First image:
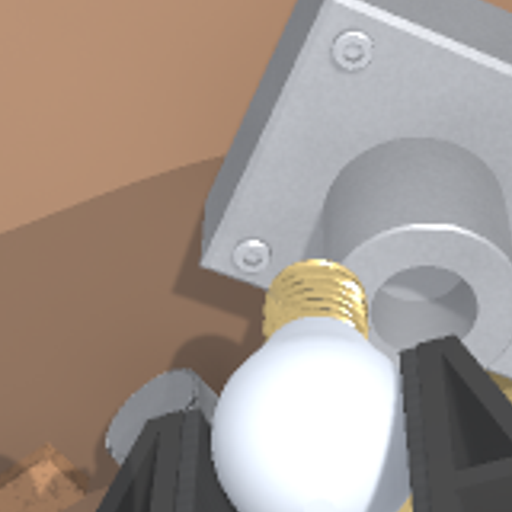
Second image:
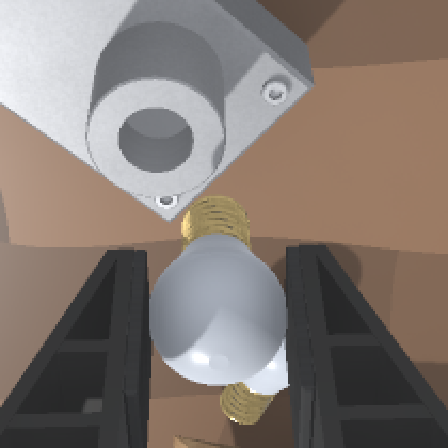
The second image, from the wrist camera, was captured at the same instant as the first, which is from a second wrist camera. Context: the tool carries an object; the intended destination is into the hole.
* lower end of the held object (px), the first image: (316, 299)
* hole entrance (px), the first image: (424, 311)
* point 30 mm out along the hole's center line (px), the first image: (441, 468)
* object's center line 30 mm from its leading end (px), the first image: (319, 466)
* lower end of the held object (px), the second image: (215, 221)
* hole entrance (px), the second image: (156, 140)
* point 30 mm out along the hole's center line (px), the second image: (150, 242)
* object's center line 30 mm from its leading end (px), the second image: (218, 333)
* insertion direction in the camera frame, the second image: [-0.03, -0.63, 0.77]
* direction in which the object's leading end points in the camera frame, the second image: [-0.03, -0.63, 0.77]
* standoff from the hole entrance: 8.6 mm
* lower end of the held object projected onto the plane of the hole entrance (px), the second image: (215, 194)
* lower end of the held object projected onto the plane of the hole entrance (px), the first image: (315, 259)
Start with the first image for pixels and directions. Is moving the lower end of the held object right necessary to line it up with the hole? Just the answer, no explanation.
yes
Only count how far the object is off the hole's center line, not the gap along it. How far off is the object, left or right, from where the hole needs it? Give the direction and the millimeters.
12.8 mm left
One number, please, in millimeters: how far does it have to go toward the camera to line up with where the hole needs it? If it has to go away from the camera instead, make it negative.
-8.6 mm
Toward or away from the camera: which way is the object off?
Toward the camera
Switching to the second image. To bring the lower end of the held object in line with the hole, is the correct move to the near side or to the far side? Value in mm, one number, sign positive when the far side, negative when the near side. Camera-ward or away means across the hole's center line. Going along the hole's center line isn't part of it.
-11.0
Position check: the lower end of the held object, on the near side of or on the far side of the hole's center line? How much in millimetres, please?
far side, 11.0 mm
